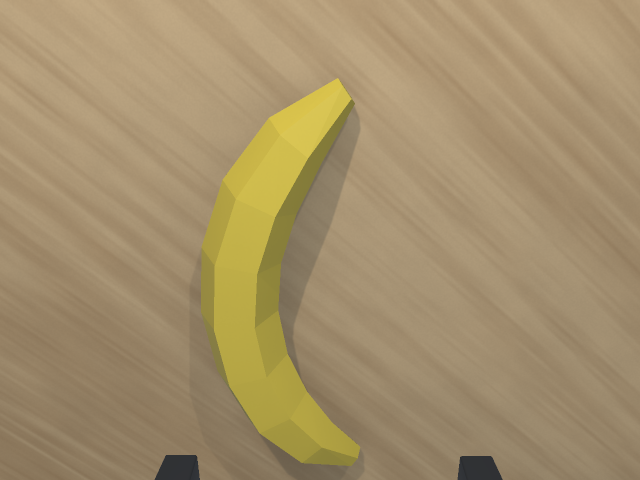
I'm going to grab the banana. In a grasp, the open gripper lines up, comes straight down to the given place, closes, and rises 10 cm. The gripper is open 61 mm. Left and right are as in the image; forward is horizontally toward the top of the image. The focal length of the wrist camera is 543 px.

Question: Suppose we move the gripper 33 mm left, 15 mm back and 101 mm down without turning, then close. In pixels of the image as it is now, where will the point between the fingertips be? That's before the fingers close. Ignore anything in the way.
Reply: (248, 315)

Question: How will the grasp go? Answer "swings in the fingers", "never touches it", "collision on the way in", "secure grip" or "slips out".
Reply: secure grip

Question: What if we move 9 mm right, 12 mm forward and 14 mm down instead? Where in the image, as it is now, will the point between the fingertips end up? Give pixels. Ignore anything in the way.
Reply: (363, 399)

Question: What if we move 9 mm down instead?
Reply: (328, 449)

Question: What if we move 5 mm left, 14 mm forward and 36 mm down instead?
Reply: (312, 342)

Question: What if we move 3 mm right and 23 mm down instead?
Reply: (339, 412)
